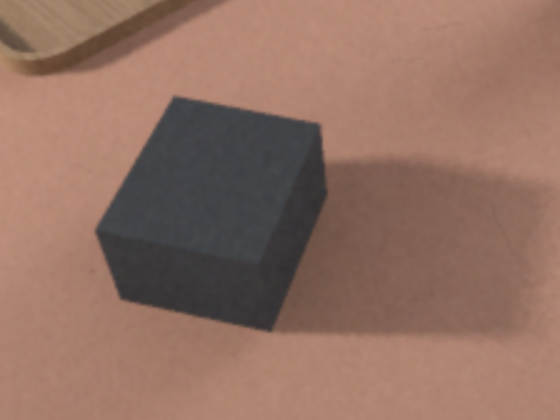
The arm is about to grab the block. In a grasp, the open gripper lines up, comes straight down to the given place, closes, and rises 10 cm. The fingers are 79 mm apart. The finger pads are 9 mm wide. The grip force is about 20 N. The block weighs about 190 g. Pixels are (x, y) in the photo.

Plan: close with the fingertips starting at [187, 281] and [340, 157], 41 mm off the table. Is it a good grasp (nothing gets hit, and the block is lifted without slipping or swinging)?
No
